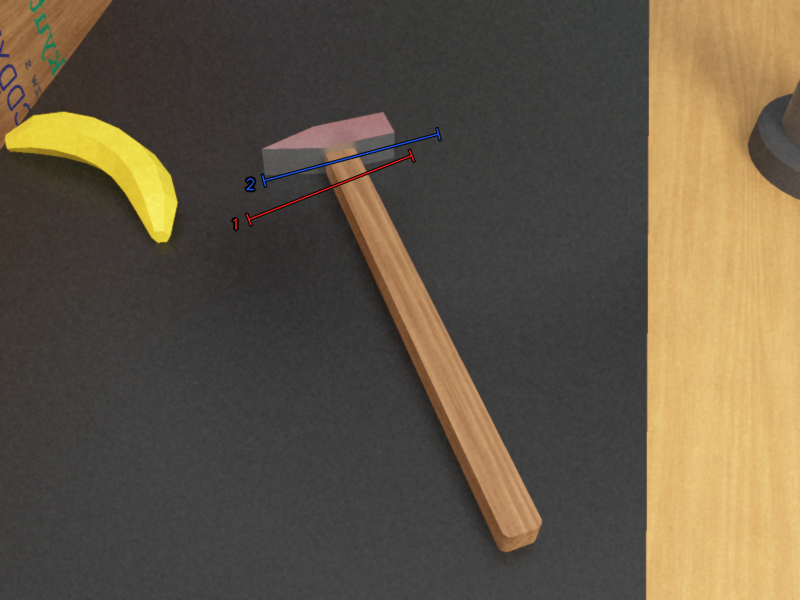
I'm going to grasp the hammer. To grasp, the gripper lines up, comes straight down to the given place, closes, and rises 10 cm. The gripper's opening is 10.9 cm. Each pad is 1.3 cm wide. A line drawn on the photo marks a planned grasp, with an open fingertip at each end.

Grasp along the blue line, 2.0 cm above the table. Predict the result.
The fingers miss it, and close on air.
